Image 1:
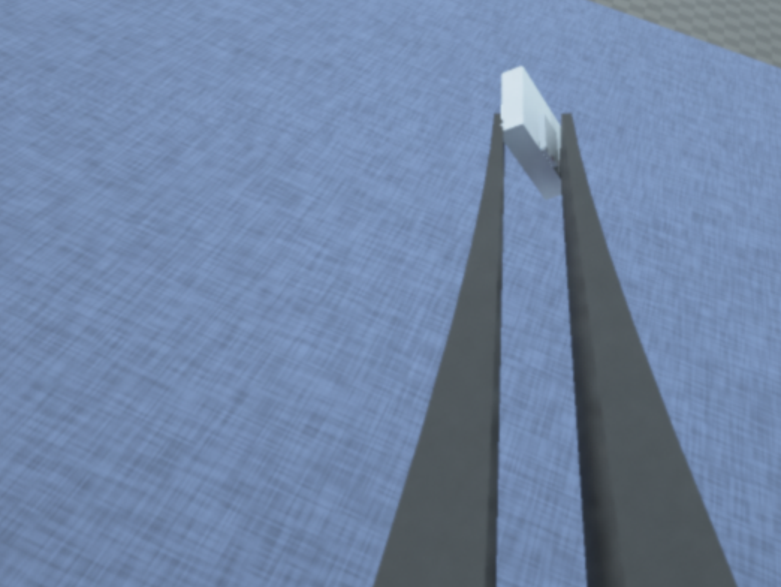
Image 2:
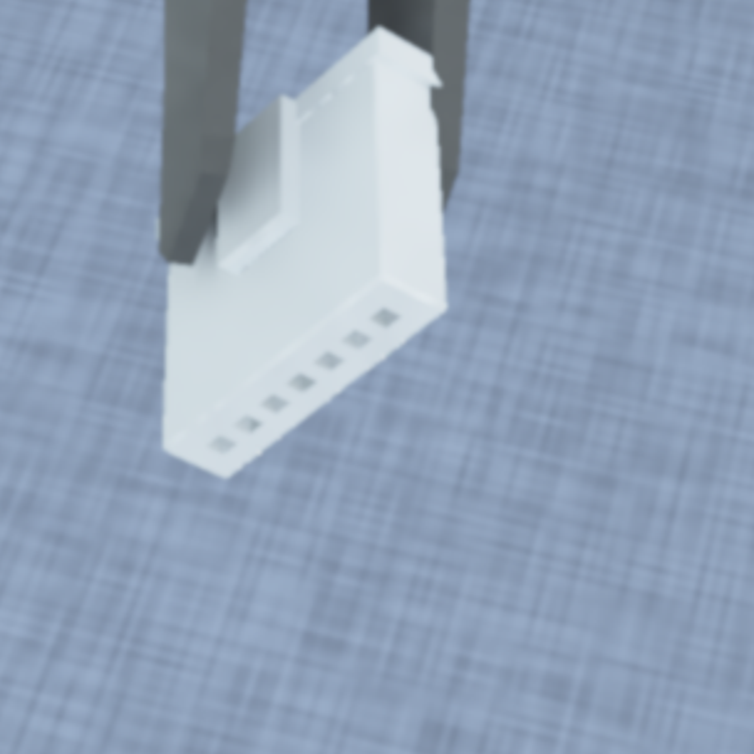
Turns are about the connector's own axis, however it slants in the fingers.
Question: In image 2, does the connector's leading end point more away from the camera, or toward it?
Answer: toward
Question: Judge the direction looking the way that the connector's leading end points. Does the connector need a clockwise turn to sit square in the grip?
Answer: yes
